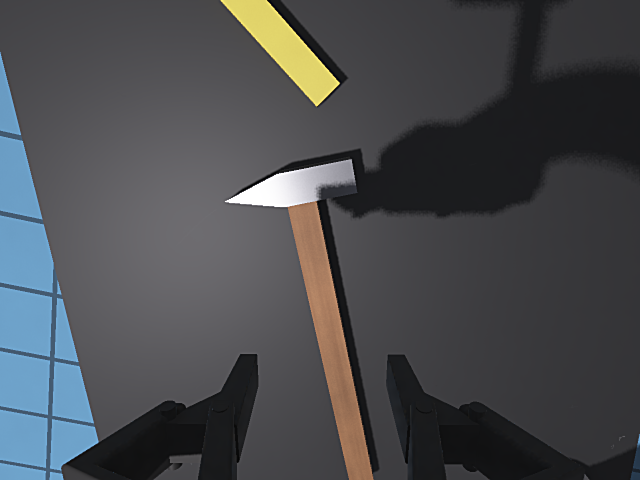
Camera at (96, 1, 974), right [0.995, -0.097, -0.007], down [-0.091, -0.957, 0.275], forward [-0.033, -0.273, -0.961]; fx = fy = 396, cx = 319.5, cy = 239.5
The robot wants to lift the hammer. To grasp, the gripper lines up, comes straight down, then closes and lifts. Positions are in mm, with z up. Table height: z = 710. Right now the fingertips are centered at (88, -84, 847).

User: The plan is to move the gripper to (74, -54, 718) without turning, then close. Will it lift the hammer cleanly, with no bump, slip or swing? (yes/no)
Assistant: yes

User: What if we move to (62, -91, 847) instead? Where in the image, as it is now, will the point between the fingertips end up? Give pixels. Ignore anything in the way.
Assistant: (255, 390)

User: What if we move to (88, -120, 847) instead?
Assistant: (331, 450)
